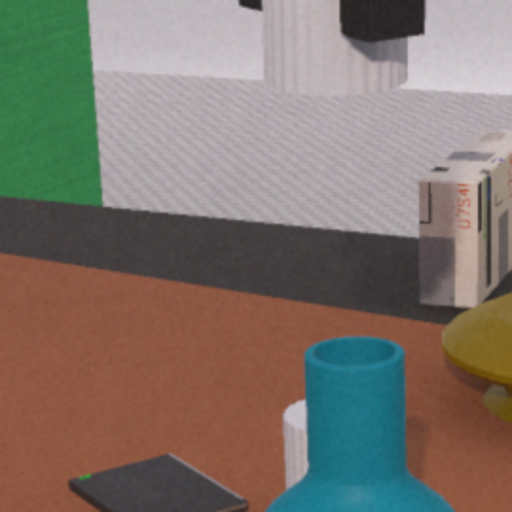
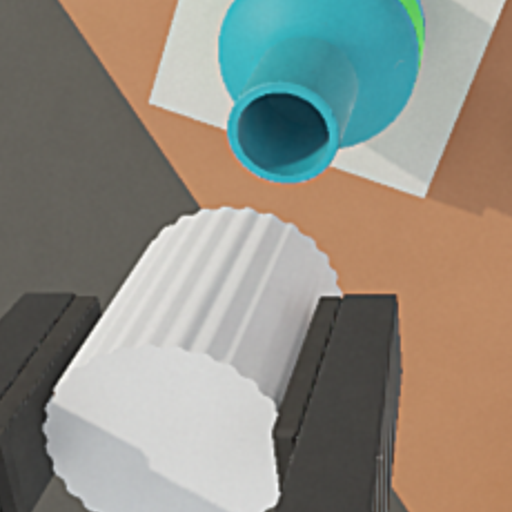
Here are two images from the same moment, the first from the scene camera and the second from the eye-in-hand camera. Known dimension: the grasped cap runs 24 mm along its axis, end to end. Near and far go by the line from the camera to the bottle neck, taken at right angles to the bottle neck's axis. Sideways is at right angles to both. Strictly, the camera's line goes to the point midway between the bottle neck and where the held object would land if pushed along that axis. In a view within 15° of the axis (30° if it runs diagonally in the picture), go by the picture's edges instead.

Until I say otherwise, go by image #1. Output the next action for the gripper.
Shift the grasped cap 0.0018 m right and 0.0030 m towards the camera. Then slide it straight on.
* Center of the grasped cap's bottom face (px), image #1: (335, 80)
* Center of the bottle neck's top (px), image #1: (354, 351)
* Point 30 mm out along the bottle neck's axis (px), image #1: (349, 161)
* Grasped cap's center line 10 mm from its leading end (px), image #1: (334, 12)
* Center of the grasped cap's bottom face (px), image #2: (241, 295)
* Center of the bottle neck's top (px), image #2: (283, 134)
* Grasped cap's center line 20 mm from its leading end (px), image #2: (183, 416)
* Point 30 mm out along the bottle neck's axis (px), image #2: (233, 241)
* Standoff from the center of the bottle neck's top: 0.0416 m
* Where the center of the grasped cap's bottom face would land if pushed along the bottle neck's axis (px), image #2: (308, 134)
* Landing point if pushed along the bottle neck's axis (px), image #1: (342, 345)
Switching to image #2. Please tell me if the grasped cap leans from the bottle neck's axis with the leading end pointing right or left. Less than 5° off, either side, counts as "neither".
neither
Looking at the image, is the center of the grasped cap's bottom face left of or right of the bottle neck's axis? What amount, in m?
Right, 0.0032 m
